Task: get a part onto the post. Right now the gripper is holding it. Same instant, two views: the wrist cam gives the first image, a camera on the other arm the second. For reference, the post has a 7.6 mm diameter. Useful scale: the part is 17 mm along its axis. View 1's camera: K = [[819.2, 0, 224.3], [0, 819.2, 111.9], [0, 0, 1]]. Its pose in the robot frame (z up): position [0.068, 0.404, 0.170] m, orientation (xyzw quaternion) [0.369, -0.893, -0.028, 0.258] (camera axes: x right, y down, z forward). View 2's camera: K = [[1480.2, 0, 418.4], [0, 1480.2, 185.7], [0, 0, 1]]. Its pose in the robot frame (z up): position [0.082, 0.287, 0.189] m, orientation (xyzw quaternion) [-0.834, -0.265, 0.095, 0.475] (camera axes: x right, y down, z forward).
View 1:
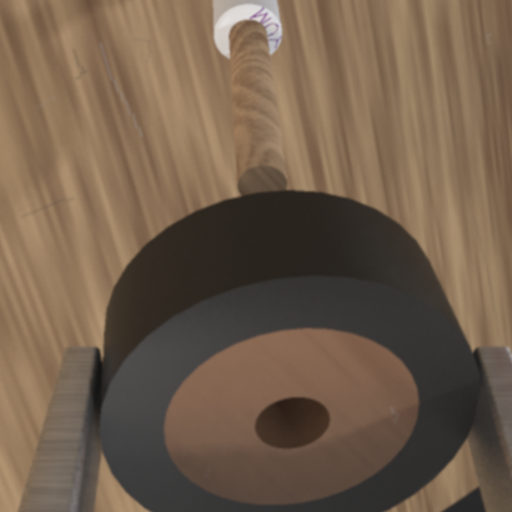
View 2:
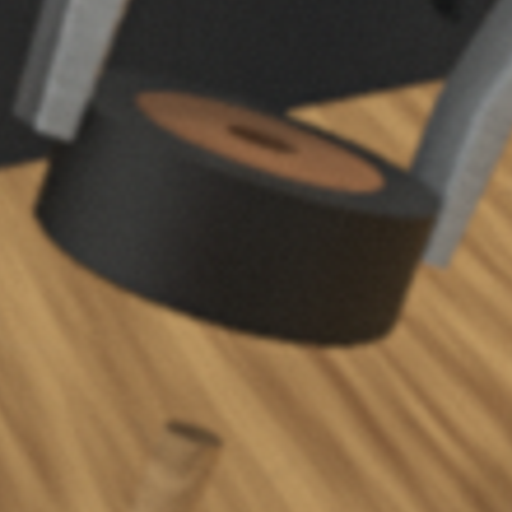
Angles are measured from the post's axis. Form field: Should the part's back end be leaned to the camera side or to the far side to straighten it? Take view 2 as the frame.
The back end should be leaned 7.0° to the far side.
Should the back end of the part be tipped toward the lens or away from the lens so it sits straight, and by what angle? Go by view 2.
Away from the lens, 7.0°
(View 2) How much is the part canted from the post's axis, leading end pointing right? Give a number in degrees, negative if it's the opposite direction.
1.2
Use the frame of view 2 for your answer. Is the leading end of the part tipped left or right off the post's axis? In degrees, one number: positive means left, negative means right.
-1.2
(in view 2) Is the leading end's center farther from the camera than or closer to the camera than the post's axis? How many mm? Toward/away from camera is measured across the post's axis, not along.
8.7 mm farther
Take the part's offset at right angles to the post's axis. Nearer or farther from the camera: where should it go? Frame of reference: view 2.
nearer
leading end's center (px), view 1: x=272, y=323
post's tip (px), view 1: x=262, y=184
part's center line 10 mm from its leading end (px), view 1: x=283, y=379
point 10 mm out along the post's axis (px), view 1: x=266, y=231
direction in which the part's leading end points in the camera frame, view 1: [-0.09, -0.49, 0.86]
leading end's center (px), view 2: x=217, y=266
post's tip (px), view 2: x=194, y=433
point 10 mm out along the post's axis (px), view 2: x=223, y=355
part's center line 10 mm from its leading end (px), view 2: x=243, y=192
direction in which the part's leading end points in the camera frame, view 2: [-0.34, 0.92, 0.19]
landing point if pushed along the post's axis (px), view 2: x=166, y=403
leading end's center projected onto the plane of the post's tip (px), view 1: x=264, y=232
